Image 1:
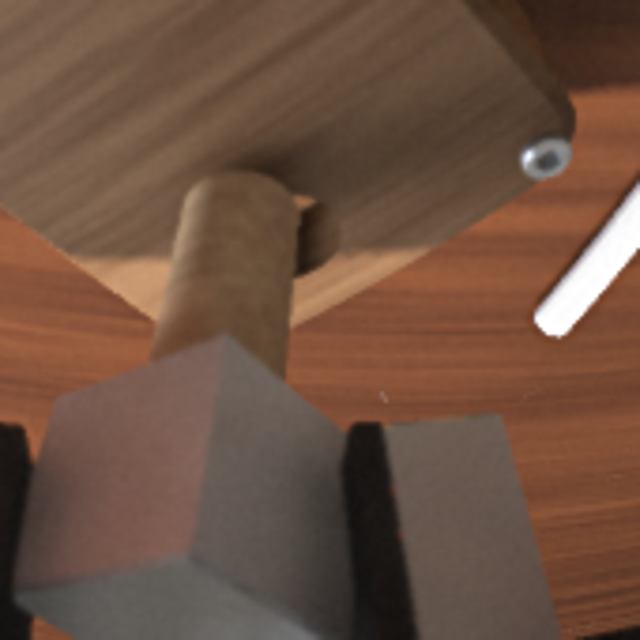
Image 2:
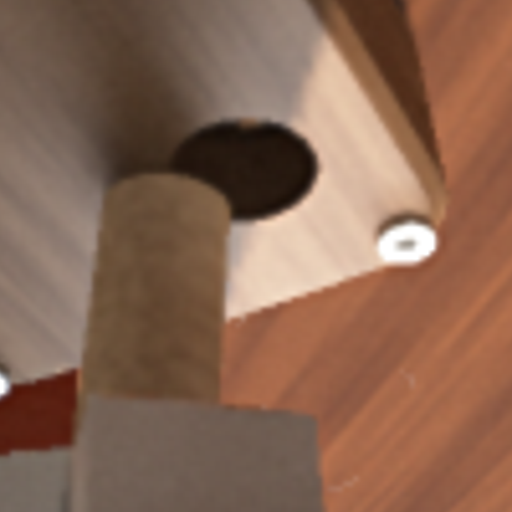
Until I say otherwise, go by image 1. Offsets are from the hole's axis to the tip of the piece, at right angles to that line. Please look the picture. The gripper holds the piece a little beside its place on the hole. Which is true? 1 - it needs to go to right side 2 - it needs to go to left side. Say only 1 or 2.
1
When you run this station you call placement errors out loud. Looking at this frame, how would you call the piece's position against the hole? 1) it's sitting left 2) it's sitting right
1
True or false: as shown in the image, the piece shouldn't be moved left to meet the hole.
True
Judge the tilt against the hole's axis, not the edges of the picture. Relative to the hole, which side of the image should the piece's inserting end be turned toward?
Left
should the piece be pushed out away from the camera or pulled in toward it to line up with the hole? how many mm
pushed out away from the camera, 7 mm
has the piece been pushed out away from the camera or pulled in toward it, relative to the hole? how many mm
pulled in toward the camera, 7 mm
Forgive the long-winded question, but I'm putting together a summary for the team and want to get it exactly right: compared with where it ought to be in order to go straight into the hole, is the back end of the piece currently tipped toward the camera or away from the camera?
Toward
